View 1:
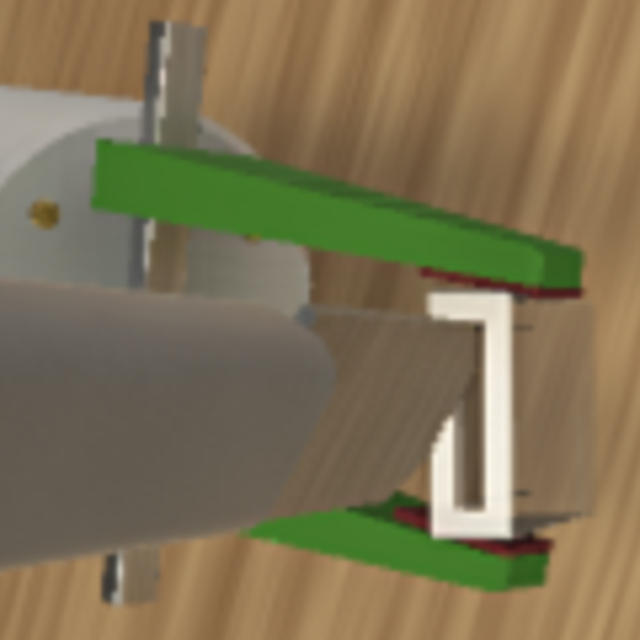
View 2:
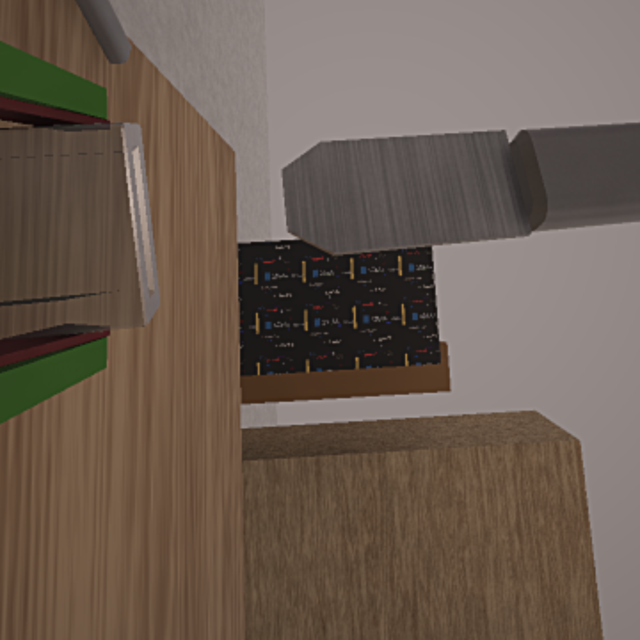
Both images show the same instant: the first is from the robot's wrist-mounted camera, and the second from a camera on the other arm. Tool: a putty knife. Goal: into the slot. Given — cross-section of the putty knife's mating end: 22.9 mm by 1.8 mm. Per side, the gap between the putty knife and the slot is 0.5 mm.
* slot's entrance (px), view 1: [469, 414]
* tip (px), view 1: [450, 410]
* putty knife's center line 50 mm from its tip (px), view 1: [235, 417]
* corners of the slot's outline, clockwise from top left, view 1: [459, 325], [479, 325], [479, 504], [460, 503]
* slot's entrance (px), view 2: [143, 222]
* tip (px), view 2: [284, 200]
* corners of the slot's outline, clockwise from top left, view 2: [133, 151], [137, 151], [153, 287], [150, 292]
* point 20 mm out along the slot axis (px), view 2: [264, 213]
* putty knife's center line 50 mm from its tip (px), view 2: [531, 180]
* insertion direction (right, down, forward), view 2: [-0.98, 0.07, -0.17]
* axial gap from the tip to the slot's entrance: 23.8 mm
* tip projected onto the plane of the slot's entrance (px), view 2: [151, 209]
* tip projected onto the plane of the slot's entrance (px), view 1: [518, 406]
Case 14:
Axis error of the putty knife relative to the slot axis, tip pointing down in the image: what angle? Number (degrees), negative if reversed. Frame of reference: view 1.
1
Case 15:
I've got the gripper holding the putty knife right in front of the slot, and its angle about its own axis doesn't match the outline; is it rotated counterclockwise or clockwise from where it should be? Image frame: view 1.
It's rotated 30° clockwise from where it should be.
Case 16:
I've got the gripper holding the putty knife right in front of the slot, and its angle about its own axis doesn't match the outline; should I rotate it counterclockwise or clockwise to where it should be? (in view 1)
Rotate it 30° counterclockwise.
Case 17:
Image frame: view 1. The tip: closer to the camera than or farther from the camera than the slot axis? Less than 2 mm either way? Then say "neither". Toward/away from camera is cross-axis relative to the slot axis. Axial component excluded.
closer
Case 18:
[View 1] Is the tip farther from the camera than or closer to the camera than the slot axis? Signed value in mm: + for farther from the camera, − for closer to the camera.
-6.9
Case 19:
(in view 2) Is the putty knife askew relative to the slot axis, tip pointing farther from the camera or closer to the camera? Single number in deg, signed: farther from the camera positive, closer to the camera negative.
0
